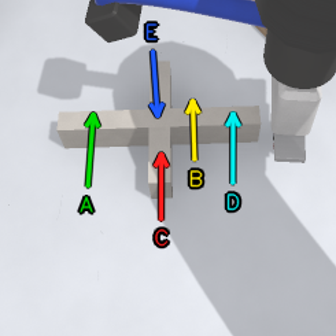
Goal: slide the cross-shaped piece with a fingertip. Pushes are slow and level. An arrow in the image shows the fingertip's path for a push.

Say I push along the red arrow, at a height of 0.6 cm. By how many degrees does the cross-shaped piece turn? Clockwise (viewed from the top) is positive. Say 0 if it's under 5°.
0
